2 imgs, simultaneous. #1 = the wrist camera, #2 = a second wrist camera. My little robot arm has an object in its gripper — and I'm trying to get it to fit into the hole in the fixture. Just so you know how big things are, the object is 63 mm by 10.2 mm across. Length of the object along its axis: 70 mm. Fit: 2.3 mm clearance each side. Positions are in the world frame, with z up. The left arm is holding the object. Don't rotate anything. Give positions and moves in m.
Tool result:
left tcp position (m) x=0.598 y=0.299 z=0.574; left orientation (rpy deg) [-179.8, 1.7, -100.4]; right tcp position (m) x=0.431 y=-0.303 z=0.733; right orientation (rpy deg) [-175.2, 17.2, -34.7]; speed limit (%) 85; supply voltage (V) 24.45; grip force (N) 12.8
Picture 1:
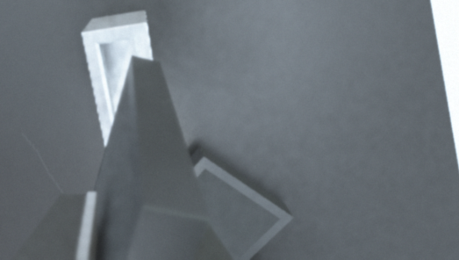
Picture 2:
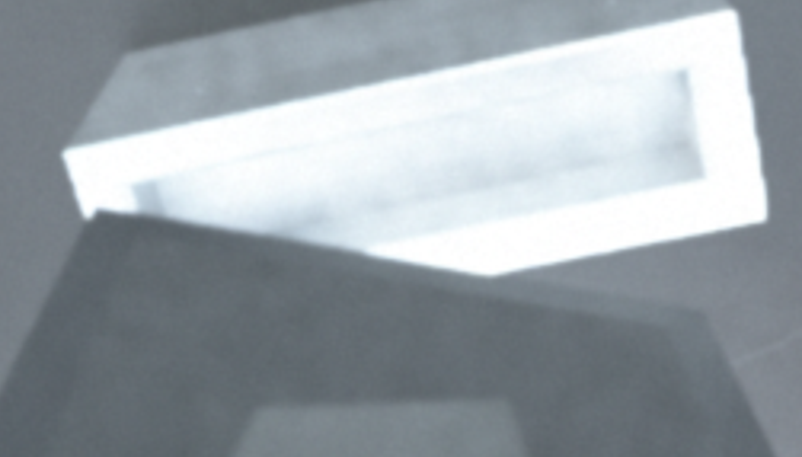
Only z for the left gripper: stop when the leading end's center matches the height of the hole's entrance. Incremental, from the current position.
x=0.000 y=0.000 z=-0.021
